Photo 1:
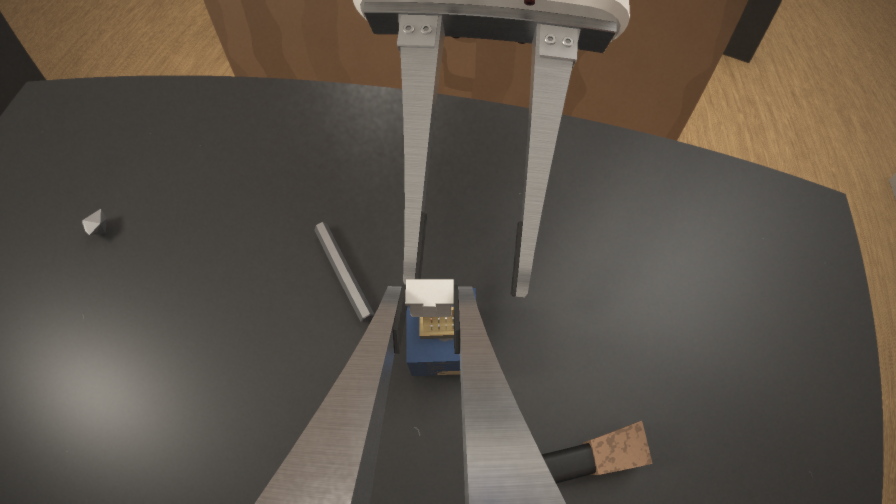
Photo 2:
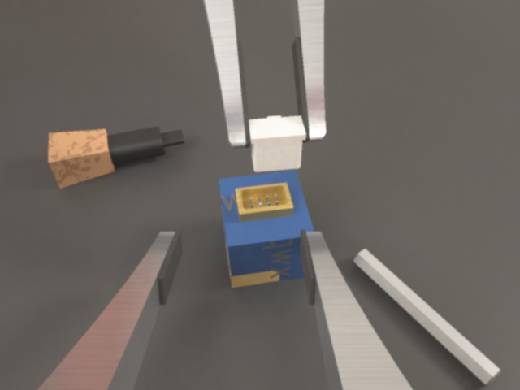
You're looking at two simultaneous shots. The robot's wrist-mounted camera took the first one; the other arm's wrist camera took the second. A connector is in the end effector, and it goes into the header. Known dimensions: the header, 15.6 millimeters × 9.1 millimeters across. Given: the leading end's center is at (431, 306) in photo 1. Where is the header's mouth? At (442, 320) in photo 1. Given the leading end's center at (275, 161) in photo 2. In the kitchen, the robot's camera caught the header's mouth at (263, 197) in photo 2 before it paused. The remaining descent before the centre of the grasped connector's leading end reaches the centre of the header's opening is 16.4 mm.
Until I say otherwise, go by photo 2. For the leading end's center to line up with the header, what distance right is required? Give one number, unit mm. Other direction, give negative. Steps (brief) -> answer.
Leading end at (275, 161), header at (263, 197)
Gap along the axis ≈ 16.4 mm
Pushed straight in, it lands at (275, 195)
Its miss has a component of 11.0 px right
Scale that way ≈ 2.84 px/mm
Offset = 11.0 / 2.84 = 3.9 mm
So: -3.9
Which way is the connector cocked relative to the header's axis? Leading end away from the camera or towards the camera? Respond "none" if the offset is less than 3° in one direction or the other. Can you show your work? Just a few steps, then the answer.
Leading end at (275, 161)
10 mm back along its center line: (276, 138)
If it were straight, that would be at (276, 138)
The difference has a component of 0.0 px away from the camera
At about 2.1 px/mm, that's 0.0 / 2.1 = 0.0 mm
Its upper end leans asin(0.0 / 10) = 0° that way
So: none
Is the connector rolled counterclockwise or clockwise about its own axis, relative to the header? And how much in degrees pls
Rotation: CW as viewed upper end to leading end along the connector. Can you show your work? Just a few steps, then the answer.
Across its leading end, its midline runs from (253, 163) to (298, 159)
Matched to the header, that would run from (253, 164) to (298, 159)
So it's rolled about 2° clockwise
So: clockwise, 2°
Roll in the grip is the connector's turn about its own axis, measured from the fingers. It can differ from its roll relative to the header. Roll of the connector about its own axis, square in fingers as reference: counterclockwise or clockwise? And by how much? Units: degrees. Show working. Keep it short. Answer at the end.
Across its leading end, its midline runs from (253, 163) to (298, 159)
Square in the fingers, that would run from (253, 163) to (298, 159)
So it's rolled about 0°
So: 0°
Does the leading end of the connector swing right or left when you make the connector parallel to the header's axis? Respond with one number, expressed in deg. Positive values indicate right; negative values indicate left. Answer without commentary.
0
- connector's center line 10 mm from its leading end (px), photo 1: (430, 296)
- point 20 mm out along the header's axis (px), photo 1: (441, 302)
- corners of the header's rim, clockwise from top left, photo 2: (240, 190), (283, 185), (288, 204), (243, 209)
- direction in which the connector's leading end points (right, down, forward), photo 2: [0.01, 0.68, 0.74]
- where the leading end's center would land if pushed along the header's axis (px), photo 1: (432, 321)
